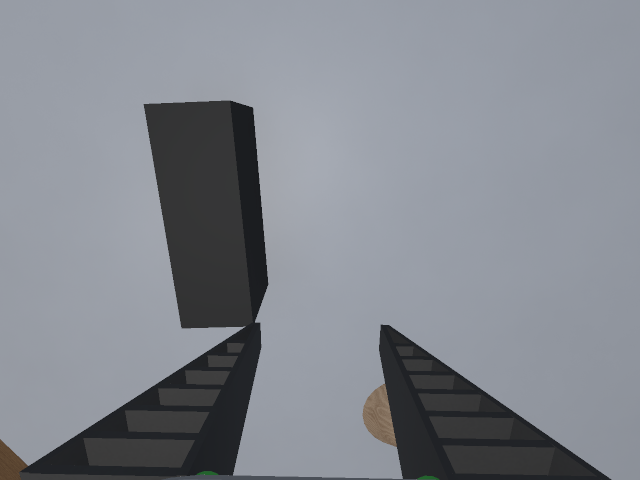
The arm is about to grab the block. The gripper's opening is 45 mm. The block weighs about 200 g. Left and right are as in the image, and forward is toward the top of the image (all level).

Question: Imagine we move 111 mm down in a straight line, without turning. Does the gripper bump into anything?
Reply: Yes.
